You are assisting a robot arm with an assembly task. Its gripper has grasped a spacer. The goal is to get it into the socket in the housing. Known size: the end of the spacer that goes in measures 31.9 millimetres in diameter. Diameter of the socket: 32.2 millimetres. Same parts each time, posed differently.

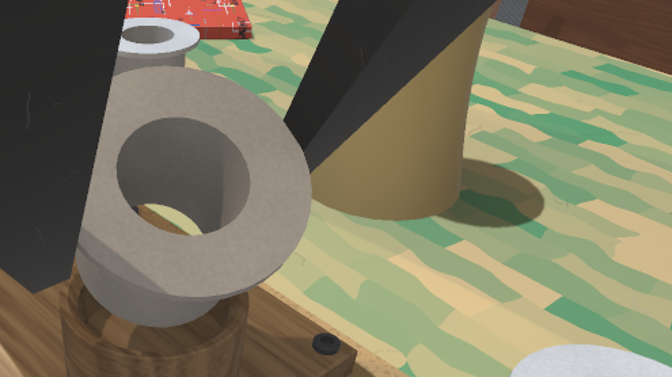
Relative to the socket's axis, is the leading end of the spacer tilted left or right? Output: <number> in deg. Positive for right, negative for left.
-9
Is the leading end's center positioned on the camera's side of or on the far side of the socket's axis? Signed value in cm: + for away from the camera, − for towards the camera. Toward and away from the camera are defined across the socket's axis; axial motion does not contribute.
0.0
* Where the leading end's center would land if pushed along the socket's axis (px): [154, 292]

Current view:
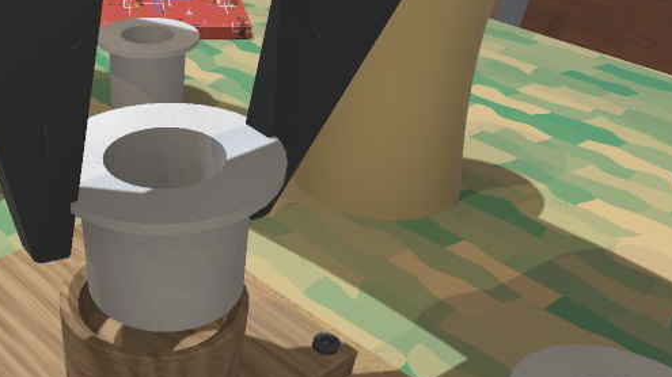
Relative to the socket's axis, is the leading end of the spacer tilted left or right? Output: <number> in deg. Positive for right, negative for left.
+2
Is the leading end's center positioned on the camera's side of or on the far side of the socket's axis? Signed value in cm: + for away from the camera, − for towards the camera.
0.0
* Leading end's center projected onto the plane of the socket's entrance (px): [165, 292]
